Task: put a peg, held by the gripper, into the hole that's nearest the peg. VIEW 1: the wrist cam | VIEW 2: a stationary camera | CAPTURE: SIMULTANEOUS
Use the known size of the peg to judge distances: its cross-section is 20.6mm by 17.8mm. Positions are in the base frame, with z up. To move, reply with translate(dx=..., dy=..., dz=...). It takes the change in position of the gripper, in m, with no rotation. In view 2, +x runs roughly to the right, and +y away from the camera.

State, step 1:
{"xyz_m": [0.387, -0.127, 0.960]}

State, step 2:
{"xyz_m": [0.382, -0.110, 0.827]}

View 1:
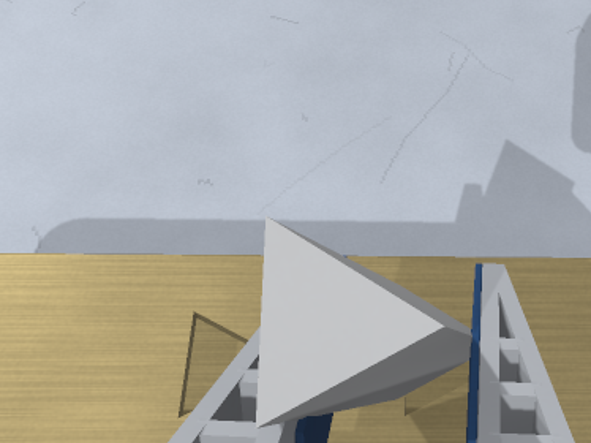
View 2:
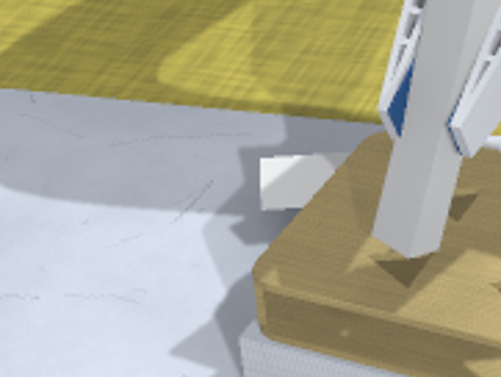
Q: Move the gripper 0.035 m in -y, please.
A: translate(dx=0.000, dy=-0.035, dz=0.000)

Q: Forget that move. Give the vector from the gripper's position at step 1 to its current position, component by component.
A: [-0.005, 0.017, -0.133]
